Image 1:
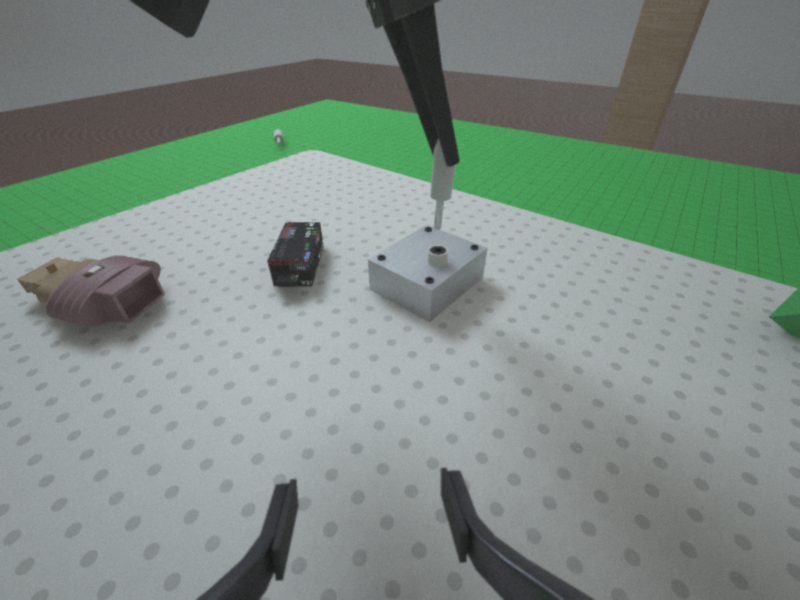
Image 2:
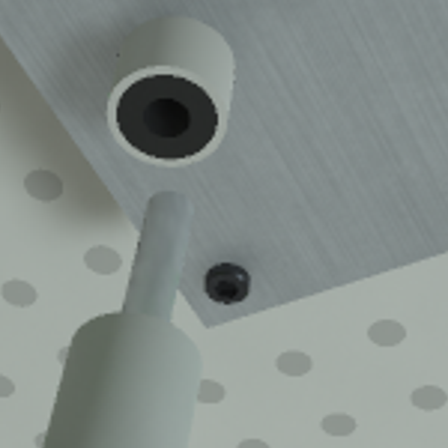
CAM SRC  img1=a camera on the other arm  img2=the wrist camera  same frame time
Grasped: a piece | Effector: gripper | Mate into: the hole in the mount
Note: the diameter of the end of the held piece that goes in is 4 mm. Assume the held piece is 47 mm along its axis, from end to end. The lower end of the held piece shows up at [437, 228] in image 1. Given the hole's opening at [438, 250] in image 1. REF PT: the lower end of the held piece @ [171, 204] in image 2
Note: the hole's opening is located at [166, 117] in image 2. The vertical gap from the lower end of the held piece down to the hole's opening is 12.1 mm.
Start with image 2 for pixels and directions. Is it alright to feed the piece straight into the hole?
No. Shift the piece 2 mm to the left and 1 mm further from the camera. Then guide it straight in.
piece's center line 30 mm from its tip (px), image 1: [443, 172]
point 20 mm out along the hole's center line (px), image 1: [440, 216]
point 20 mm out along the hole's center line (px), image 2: [137, 269]
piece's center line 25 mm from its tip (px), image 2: [120, 428]
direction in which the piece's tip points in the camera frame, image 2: [0.19, -0.79, 0.58]
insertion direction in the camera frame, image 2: [0.15, -0.78, 0.61]
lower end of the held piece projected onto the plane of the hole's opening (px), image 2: [187, 116]
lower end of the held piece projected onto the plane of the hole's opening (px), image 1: [436, 248]
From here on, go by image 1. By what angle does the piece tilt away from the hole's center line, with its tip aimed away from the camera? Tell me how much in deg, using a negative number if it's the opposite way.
1
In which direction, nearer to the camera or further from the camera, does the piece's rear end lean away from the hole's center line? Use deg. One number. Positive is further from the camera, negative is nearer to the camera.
-1
